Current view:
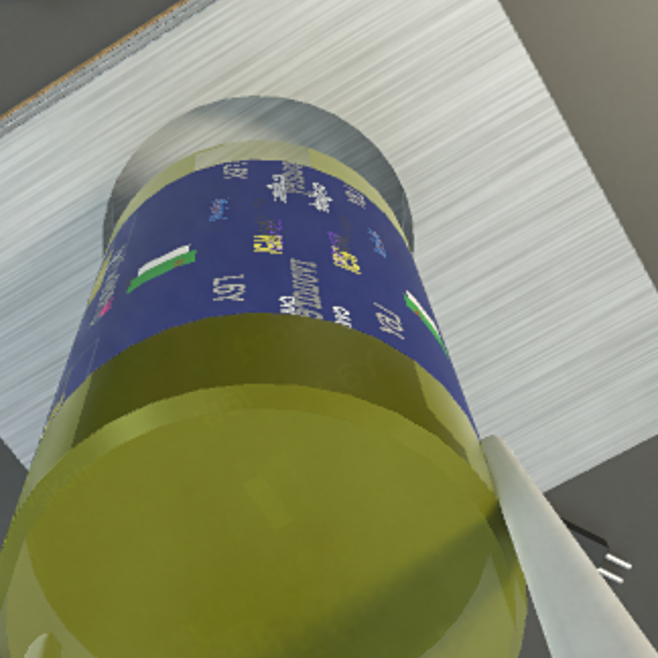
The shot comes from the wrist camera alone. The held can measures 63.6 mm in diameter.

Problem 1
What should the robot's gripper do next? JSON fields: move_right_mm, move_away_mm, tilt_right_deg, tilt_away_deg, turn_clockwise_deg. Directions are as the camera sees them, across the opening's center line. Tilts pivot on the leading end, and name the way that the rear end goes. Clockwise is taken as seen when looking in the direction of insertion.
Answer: {"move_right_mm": 0.0, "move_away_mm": 4.2, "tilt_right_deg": 0, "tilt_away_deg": 0, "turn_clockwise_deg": 0}
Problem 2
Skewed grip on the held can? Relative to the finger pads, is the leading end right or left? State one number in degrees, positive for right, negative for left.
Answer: 0
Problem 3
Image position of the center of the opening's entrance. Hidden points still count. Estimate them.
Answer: [258, 248]
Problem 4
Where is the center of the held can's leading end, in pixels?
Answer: [258, 286]
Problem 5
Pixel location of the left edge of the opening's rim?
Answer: [102, 247]
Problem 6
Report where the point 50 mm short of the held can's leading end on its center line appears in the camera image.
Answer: [259, 406]
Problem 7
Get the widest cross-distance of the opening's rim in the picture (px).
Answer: 312 px
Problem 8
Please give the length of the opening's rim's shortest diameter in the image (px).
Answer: 290 px
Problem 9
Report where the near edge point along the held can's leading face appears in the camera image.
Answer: [259, 147]
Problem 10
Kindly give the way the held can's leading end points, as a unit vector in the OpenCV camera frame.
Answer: [-0.02, -0.34, 0.94]
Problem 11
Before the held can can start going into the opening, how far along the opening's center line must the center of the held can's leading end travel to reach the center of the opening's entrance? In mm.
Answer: 32 mm
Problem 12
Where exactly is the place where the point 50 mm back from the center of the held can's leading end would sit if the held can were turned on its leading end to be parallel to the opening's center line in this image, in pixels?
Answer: [257, 406]
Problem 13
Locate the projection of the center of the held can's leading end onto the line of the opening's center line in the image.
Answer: [257, 305]
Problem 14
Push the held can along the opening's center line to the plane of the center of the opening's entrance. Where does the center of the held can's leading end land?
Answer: [258, 231]
